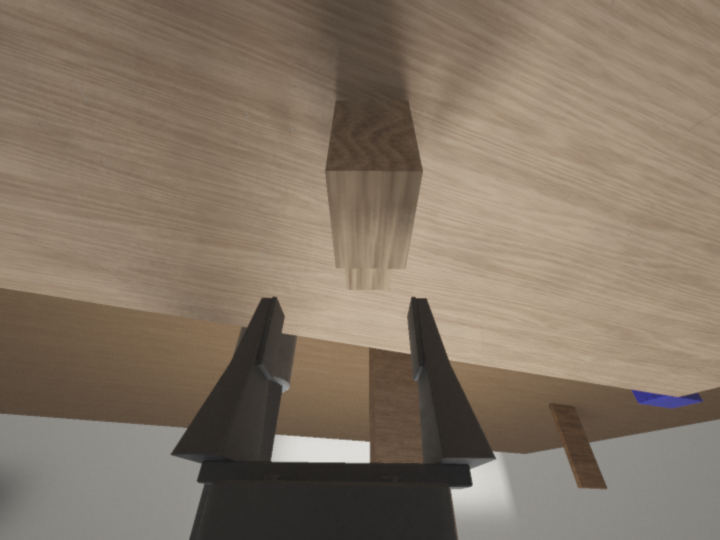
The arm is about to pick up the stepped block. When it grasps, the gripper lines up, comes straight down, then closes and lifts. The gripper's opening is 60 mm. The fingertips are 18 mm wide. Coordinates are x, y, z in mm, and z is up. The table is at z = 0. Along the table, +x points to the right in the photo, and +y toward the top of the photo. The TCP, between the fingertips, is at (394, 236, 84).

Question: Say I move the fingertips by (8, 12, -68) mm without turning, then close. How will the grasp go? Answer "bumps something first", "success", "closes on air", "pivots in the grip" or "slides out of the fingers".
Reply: success
